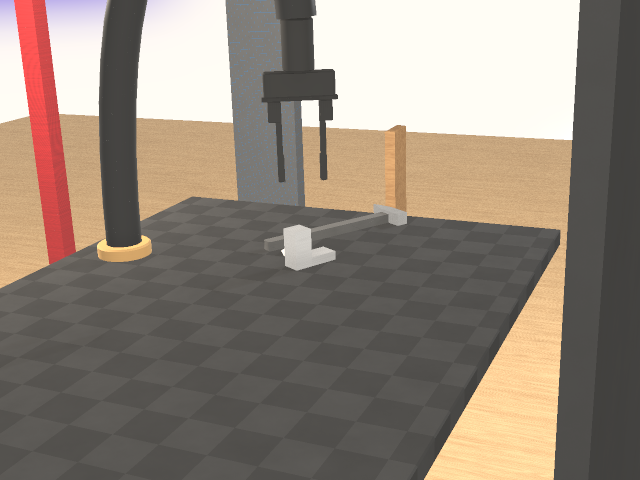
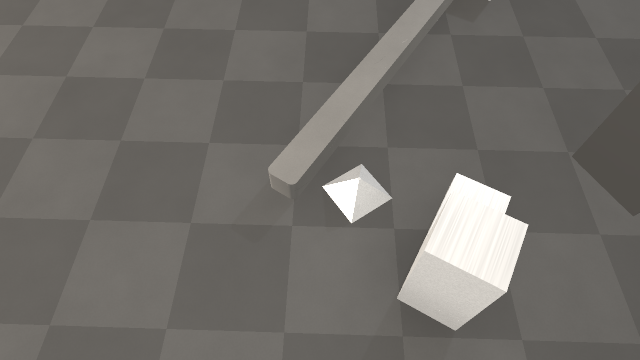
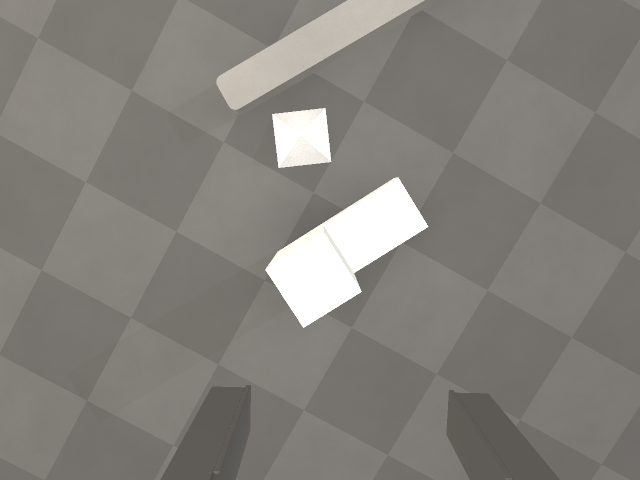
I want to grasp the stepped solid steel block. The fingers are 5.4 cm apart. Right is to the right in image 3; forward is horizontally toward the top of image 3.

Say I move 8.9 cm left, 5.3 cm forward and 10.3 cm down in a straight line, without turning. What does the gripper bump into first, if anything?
Nothing
